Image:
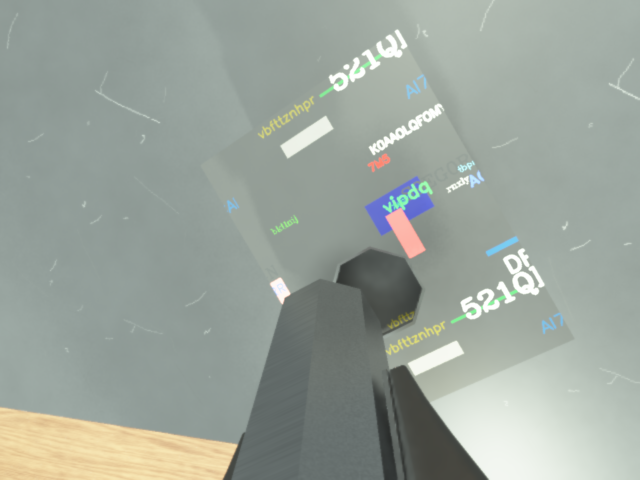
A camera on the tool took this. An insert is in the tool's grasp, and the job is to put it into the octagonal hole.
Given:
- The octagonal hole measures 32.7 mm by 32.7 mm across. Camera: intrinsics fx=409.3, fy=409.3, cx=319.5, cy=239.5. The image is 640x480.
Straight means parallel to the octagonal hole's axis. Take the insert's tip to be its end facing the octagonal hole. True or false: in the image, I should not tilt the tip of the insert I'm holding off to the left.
True
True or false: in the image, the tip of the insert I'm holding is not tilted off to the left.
False
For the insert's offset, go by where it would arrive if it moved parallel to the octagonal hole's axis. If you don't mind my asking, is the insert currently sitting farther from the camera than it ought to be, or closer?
farther
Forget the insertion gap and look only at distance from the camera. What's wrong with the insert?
Too far from the camera.
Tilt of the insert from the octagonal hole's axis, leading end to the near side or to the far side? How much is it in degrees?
near side, 6 degrees
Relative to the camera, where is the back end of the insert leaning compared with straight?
Away from the camera
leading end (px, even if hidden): [327, 326]
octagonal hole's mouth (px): [376, 293]
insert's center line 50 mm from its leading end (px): [321, 440]
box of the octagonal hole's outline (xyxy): [332, 250, 420, 335]
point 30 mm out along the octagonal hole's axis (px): [370, 319]
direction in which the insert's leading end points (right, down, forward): [0.04, -0.30, 0.95]
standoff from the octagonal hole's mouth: 26.0 mm
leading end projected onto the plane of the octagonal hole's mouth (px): [338, 303]
